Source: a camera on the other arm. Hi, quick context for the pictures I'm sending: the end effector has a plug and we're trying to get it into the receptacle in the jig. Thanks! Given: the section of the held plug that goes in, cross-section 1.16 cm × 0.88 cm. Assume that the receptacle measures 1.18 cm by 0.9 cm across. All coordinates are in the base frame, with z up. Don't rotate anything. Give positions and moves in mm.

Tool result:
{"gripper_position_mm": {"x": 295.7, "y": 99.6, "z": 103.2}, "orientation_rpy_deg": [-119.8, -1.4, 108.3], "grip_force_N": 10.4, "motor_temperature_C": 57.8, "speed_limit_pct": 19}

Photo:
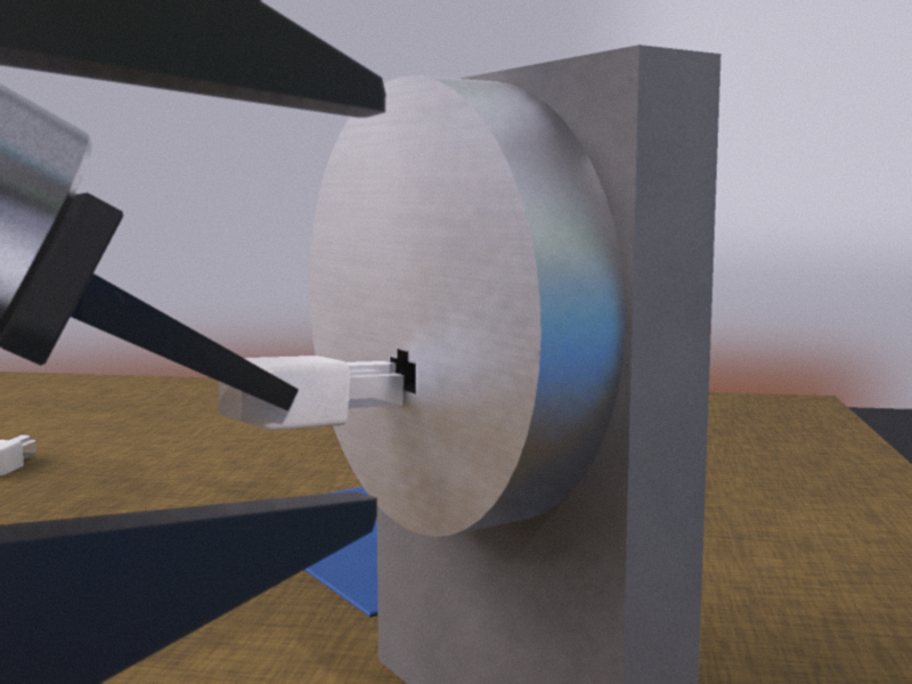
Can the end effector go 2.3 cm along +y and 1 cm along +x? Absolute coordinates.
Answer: {"x": 305.7, "y": 122.6, "z": 103.2}
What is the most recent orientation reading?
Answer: [-119.8, -1.4, 108.3]
